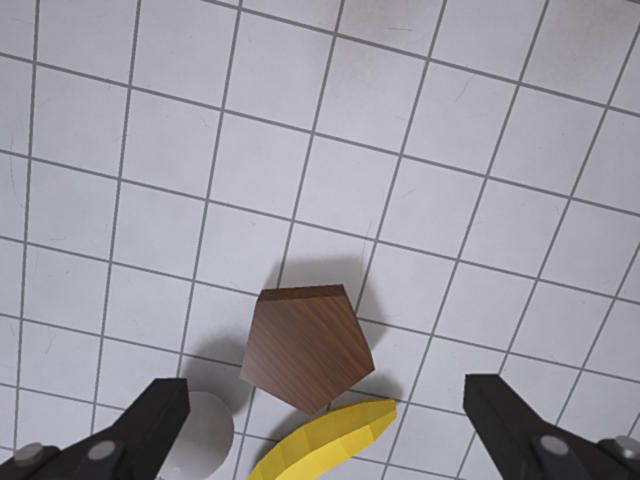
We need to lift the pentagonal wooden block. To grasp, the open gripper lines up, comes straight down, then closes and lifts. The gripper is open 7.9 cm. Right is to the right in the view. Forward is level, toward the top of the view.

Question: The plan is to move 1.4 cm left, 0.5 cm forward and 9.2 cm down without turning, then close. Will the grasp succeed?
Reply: No.

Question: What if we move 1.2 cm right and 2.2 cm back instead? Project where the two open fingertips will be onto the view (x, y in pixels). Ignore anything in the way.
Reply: (234, 458) and (496, 455)
